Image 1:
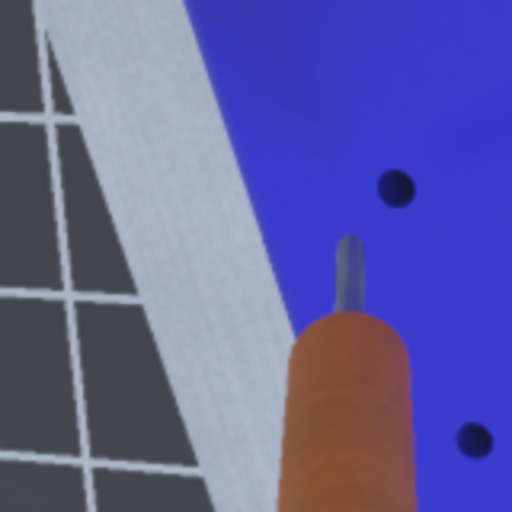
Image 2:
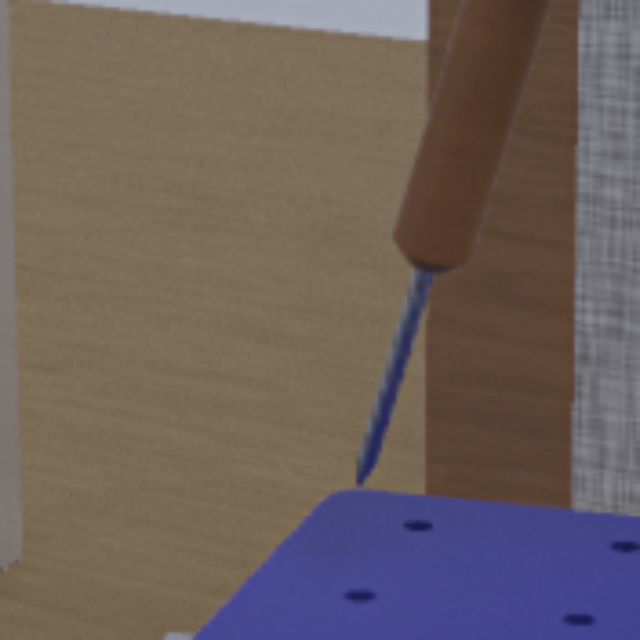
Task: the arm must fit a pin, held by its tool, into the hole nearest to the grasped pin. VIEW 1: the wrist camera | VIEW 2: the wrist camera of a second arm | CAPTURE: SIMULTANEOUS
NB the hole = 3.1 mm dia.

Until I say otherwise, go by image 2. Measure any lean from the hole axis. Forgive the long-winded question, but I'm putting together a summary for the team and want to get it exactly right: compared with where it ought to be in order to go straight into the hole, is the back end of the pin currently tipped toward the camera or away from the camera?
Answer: Toward
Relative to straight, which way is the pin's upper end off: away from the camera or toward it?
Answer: Its upper end is off toward the camera.
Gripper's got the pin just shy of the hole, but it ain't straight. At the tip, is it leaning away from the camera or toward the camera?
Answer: Away
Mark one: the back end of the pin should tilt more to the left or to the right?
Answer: left
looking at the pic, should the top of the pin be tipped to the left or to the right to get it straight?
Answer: left
